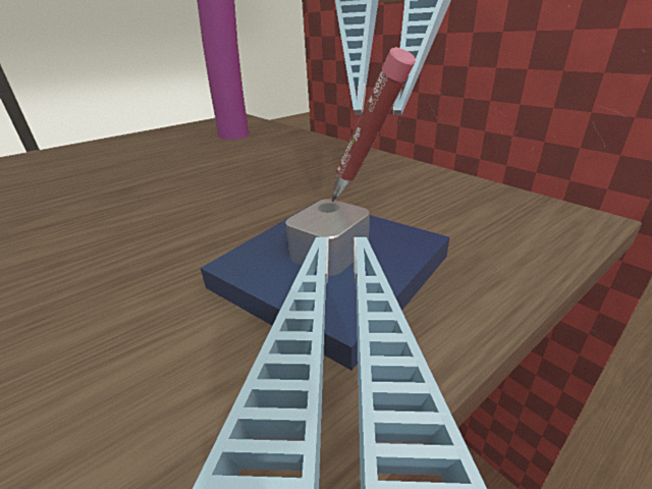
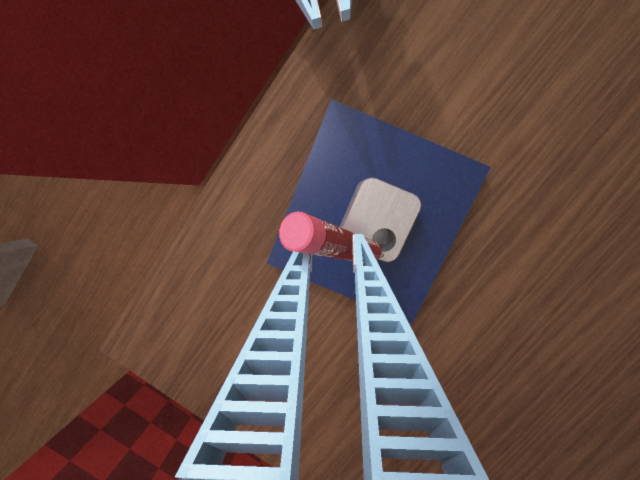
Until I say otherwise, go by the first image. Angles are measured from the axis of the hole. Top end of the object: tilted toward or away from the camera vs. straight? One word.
toward
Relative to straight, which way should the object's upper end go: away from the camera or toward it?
Its upper end should go away from the camera.
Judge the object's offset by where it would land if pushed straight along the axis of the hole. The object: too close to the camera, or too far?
Too far
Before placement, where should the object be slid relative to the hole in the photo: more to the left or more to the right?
It should be slid more to the left.
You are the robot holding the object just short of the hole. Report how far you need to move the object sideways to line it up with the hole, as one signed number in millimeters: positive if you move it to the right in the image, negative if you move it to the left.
-3.7 mm
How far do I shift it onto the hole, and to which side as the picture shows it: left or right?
3.7 mm to the left
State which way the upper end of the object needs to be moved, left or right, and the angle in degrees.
Left, 20.2 degrees
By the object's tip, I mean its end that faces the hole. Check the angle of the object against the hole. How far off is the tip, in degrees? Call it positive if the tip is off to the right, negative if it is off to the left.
-20.2°
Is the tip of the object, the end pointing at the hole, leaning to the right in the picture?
No
